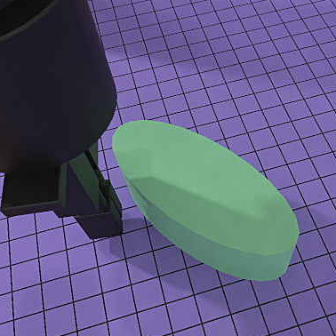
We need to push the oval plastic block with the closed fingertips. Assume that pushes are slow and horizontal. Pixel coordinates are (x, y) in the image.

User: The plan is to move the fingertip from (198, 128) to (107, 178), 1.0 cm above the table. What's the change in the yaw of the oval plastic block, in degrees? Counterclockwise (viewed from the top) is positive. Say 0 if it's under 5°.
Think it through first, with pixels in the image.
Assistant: In the image, it goes mostly left.
The center of mass is at (201, 199). Projected to the push's height, it's at (202, 208).
The push's line passes above the center of mass.
Pushing left, above the center of mass, turns it counterclockwise.
Answer: 27
